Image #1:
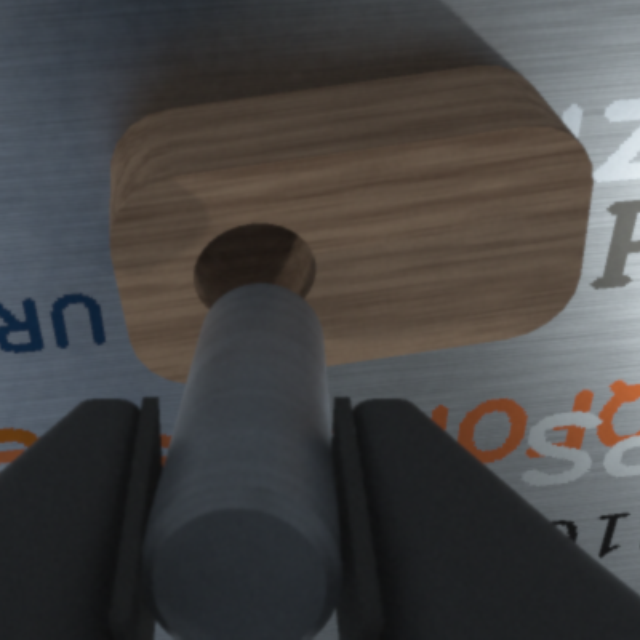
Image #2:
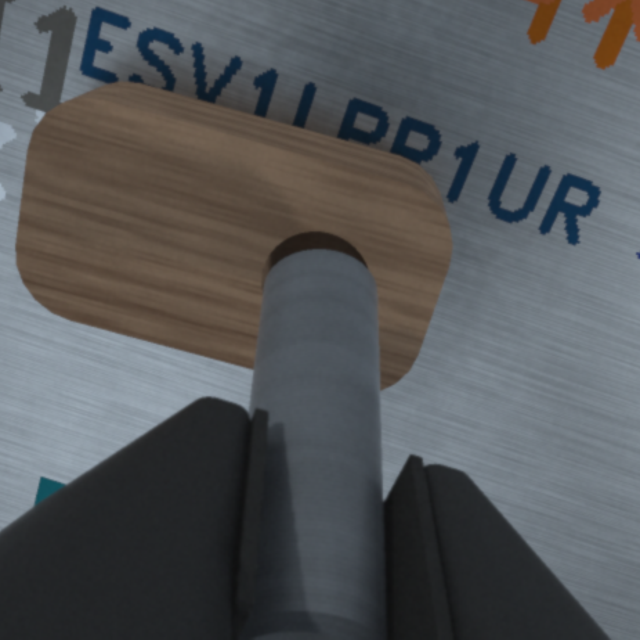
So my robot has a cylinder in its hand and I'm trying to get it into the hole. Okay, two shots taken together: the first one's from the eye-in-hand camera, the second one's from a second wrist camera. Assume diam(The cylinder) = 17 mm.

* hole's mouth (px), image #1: (255, 274)
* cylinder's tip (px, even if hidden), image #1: (262, 338)
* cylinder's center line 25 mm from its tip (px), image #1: (254, 417)
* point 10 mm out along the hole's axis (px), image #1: (263, 318)
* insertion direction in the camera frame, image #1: [-0.11, -0.57, 0.81]
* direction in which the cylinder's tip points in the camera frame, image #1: [0.05, -0.27, 0.96]
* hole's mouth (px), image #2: (315, 284)
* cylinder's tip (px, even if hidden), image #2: (320, 287)
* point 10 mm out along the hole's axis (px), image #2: (311, 307)
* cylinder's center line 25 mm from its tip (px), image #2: (314, 418)
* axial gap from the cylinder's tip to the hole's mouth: 10.1 mm
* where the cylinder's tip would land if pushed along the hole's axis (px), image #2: (324, 265)
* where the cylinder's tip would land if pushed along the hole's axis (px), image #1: (253, 294)
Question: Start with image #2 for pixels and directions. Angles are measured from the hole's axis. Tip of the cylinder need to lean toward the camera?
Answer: No
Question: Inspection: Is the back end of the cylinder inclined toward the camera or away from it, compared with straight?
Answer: The back end is inclined 21° away from the camera.
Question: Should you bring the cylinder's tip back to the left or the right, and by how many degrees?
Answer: The right, 5°
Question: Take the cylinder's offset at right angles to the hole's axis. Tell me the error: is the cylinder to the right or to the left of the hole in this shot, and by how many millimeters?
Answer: To the right, 0.8 millimeters
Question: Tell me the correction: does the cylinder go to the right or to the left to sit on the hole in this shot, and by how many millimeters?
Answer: To the left, 0.8 millimeters
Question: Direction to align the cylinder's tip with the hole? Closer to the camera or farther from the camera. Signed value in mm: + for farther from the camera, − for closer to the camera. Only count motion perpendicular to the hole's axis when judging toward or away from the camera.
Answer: 3.5
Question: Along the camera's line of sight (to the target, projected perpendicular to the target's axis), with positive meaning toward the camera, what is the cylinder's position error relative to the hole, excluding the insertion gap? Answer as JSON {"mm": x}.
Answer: {"mm": 3.5}
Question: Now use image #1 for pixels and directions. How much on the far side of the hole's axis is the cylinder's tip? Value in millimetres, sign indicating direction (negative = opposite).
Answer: 3.5
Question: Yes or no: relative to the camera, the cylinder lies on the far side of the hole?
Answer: Yes
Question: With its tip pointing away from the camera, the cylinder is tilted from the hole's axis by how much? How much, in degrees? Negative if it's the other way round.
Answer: 21
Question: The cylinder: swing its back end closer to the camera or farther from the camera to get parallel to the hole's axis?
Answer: farther
